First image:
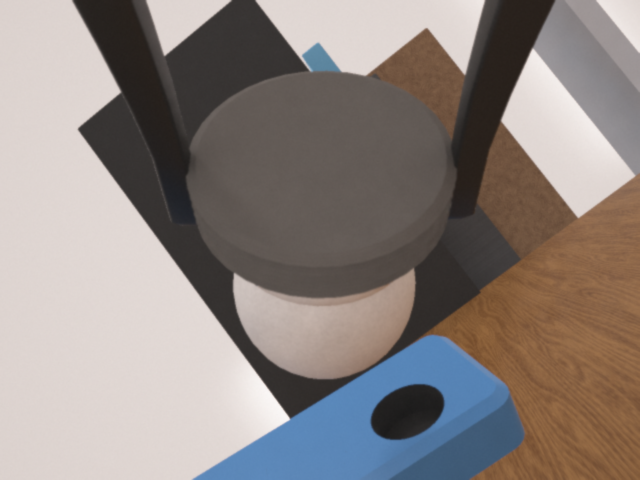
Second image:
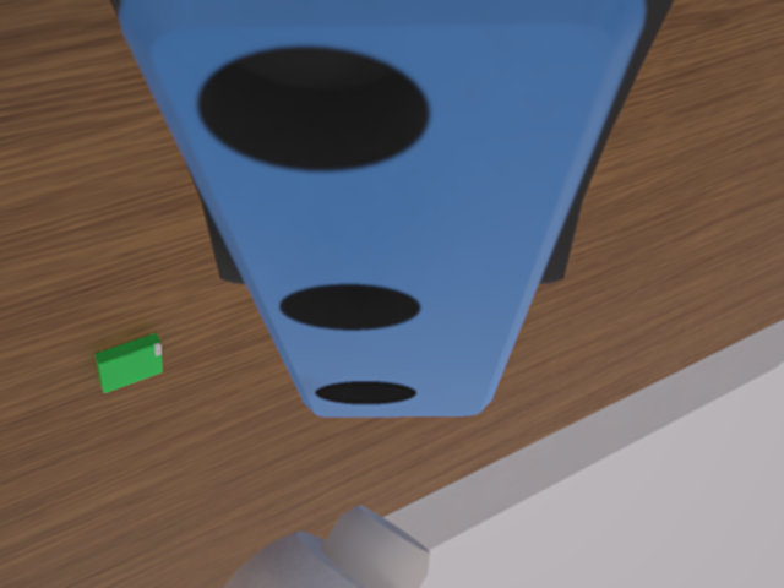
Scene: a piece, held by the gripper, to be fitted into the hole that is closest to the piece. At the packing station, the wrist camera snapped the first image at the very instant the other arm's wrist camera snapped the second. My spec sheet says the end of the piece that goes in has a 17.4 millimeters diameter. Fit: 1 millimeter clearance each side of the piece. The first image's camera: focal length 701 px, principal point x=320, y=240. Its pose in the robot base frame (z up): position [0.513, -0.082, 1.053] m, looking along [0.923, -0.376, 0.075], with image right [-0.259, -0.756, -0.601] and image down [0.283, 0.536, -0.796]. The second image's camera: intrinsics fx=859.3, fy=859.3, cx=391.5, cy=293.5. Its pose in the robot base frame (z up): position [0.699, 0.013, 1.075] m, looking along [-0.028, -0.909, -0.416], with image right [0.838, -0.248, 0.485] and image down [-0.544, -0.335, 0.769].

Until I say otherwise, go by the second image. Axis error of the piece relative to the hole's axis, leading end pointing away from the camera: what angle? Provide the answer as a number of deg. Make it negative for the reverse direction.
-11
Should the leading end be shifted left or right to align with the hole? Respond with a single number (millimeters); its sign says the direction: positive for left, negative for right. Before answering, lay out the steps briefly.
Leading end at x=393, y=528, hole at x=365, y=393
Gap along the axis ≈ 25.6 mm
Pushed straight in, it lands at x=393, y=380
Its miss has a component of 27.1 px right
Scale that way ≈ 5.43 px/mm
Offset = 27.1 / 5.43 = 5.0 mm
Answer: 5.0
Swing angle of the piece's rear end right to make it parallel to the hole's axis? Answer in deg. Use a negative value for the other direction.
33
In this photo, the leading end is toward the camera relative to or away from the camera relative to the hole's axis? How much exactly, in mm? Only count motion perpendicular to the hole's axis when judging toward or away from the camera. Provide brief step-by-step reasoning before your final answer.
The second image: leading end at x=393, y=528, hole at x=365, y=393
The first image: leading end at x=325, y=342, hole at x=406, y=410
Let g be the gap along the axis, d the offset away from the second image's camera, and s the offset to the right in the second image
s ≈ 5.0 mm
In the second image it looks 22.6 mm out along the axis: 0.97 g + 0.24 d = 22.6
In the first image it looks -10.6 mm across the axis (right is positive): 0.99 d - 0.17 s = -10.6
Solving: g = 25.7 mm, d = -9.8 mm
Answer: Toward, 9.8 mm
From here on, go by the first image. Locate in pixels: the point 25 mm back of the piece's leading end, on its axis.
x=324, y=282
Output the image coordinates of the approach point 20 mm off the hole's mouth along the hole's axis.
x=377, y=348
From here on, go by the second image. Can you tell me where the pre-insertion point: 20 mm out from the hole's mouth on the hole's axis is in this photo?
x=365, y=501
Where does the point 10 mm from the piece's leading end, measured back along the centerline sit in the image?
x=361, y=580
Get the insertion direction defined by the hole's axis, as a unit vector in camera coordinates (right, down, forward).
[-0.01, -0.94, 0.35]
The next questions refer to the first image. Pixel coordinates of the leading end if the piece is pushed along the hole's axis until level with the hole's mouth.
x=365, y=420
